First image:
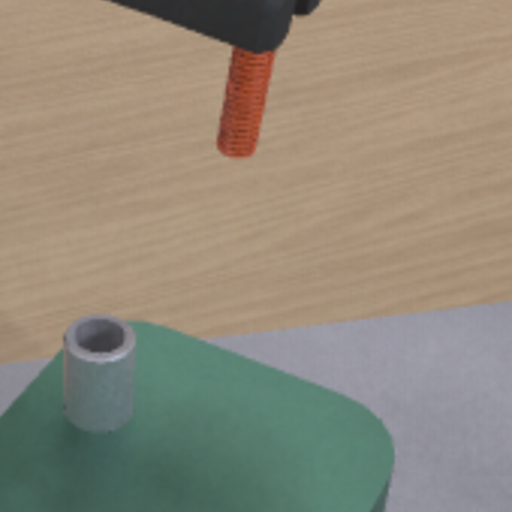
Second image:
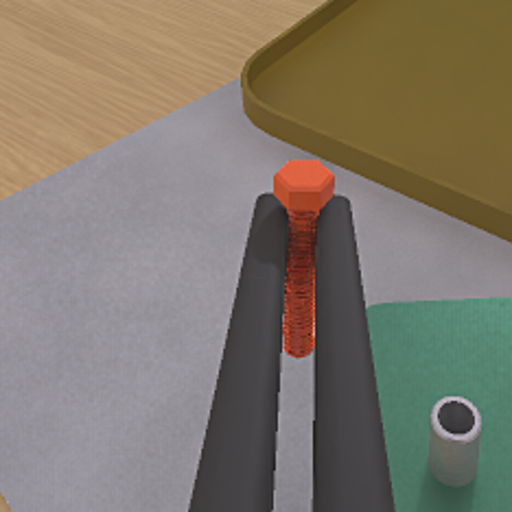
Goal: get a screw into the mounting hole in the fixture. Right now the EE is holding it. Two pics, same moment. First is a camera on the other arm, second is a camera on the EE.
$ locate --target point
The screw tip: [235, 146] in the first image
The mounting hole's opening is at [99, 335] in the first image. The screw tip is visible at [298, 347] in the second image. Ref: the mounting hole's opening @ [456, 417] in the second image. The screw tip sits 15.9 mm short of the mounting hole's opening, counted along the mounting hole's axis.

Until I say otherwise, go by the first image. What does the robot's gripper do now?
Tilt the screw's upper end 4.3° to the left and 6.1° further from the camera, pivoting on its tip. Shift the screw 18 mm to the left and 25 mm nearer to the camera. Then push it straight in.
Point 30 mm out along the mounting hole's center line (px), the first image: [102, 155]
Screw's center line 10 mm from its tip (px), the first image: [246, 92]
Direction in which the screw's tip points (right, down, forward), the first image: [-0.06, 0.73, 0.68]
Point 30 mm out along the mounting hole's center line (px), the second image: [464, 309]
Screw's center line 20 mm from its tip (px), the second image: [301, 261]
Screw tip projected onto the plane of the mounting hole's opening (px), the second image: [301, 401]
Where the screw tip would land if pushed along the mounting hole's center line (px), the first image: [228, 233]
